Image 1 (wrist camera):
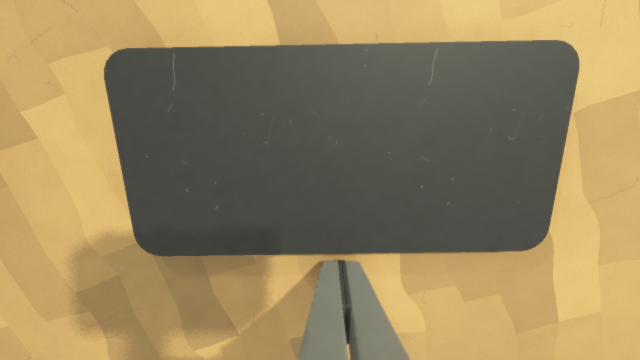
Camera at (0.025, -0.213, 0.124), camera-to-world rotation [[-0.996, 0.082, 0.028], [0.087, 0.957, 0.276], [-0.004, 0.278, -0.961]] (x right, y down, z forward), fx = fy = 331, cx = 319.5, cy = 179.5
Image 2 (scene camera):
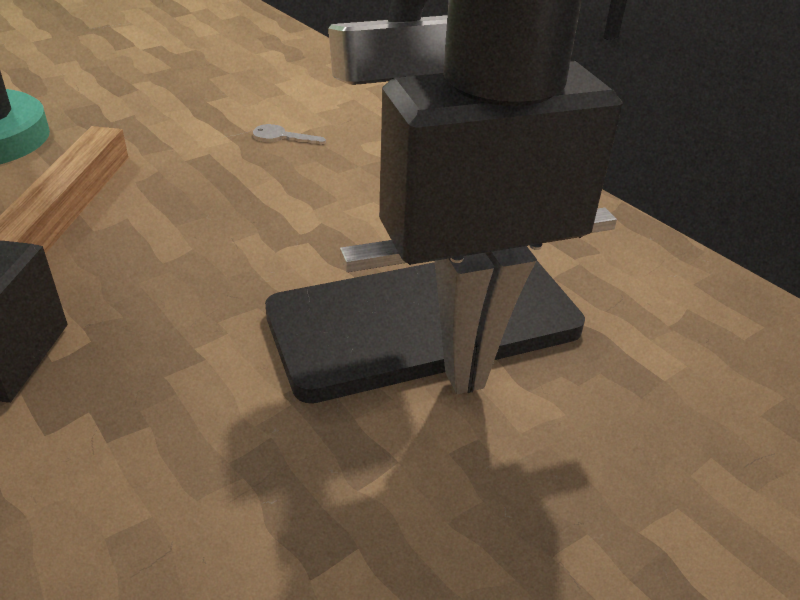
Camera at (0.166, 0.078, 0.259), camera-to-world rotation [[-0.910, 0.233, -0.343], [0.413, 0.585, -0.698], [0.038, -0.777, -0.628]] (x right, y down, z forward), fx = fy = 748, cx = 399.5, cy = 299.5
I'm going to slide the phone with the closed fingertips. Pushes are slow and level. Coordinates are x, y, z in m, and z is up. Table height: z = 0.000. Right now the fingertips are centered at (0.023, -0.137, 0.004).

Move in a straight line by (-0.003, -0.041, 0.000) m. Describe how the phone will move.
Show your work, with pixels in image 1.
The push goes from (340, 275) to (340, 179).
In image 1, it goes mostly up.
The center of mass is at (339, 155).
The push's line passes through the center of mass.
Pushing up, through the center of mass, slides it with almost no turn.
Answer: It slides along with almost no turn.
